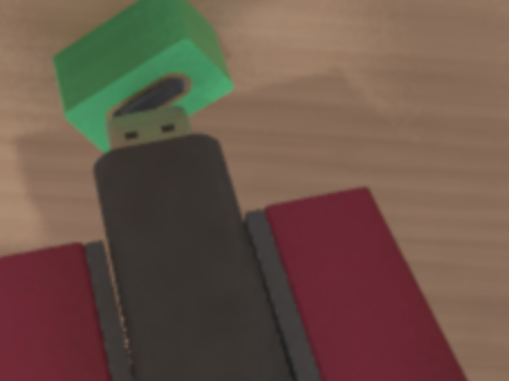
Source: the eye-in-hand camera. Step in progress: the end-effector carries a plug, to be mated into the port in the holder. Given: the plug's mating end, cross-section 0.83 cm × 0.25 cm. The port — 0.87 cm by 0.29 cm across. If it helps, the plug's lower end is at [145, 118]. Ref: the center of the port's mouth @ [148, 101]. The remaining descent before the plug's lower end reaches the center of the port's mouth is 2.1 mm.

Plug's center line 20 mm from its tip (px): [181, 264]
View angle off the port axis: 45°
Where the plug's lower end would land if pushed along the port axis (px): [141, 104]
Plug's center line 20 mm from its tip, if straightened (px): [186, 267]
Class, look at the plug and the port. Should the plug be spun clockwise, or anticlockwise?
anticlockwise
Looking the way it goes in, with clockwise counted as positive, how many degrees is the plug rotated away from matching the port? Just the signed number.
+28
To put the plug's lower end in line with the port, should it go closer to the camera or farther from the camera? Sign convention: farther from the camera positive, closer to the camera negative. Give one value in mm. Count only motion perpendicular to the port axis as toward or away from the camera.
0
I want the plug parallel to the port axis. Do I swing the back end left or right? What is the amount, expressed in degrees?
1° right
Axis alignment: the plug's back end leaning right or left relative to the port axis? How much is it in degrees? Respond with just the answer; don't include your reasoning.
1° left
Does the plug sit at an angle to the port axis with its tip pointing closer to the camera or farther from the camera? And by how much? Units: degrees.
2° farther
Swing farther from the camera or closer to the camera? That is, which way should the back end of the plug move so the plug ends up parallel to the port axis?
Farther
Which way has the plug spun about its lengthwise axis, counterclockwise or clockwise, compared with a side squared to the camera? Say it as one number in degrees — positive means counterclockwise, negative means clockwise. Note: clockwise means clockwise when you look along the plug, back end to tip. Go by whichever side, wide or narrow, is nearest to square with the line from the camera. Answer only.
-4
